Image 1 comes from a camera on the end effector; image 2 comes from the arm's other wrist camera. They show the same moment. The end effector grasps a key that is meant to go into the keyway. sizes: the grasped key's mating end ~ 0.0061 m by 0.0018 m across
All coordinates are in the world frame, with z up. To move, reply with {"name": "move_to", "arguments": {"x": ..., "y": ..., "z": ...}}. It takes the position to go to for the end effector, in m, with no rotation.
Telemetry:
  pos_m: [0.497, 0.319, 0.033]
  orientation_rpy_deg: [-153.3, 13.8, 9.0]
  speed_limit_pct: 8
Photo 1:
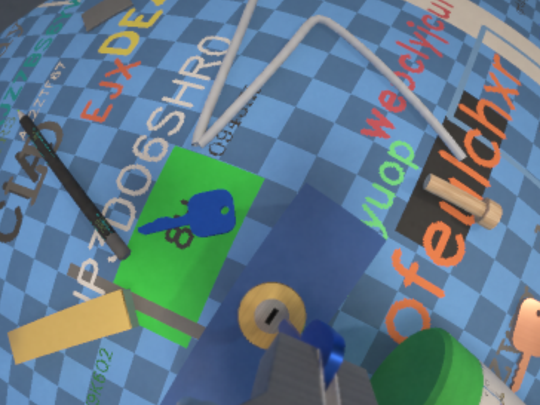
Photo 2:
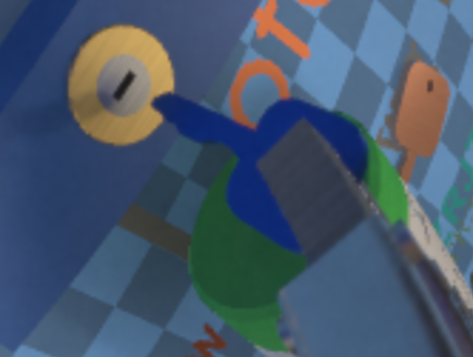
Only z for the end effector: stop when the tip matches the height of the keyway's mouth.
{"name": "move_to", "arguments": {"x": 0.497, "y": 0.319, "z": 0.026}}
